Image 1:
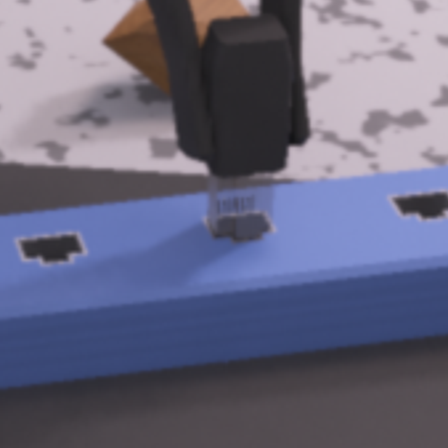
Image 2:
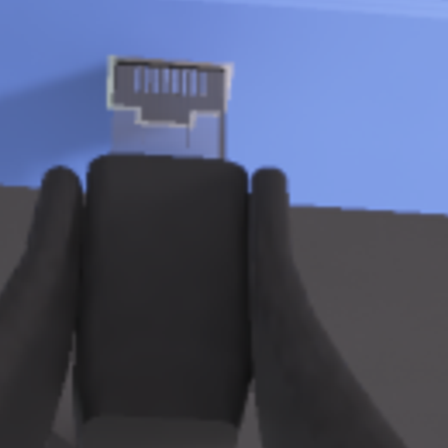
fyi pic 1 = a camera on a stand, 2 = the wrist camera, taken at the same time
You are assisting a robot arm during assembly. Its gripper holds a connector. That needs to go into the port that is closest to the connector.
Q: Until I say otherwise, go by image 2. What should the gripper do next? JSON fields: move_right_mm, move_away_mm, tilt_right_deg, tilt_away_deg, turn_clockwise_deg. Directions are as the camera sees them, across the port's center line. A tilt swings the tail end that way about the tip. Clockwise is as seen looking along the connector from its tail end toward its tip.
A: {"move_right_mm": 0.0, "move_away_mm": 0.0, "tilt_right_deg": -1, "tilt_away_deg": 0, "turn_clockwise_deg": 0}
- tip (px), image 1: (239, 223)
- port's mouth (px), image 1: (239, 224)
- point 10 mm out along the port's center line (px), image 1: (240, 182)
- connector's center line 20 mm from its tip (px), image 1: (243, 137)
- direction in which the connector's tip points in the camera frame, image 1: [0.03, 0.91, 0.41]
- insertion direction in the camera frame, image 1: [0.04, 0.91, 0.41]
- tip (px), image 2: (168, 87)
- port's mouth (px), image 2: (168, 86)
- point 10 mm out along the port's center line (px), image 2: (165, 155)
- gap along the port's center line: 0.2 mm
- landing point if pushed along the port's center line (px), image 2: (168, 86)
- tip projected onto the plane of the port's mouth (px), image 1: (239, 224)
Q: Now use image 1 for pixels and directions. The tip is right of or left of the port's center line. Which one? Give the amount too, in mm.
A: 0.0 mm
